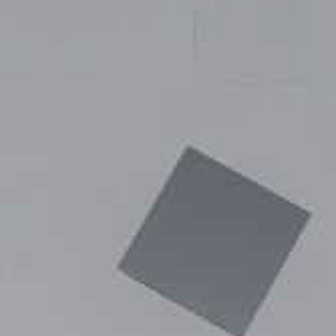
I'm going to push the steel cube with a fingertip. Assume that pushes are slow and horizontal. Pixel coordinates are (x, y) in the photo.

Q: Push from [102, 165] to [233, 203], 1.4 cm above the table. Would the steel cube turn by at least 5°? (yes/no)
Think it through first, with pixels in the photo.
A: In the photo, it goes mostly right.
The center of mass is at [215, 249].
The push's line passes above the center of mass.
Pushing right, above the center of mass, turns it clockwise.
Answer: yes
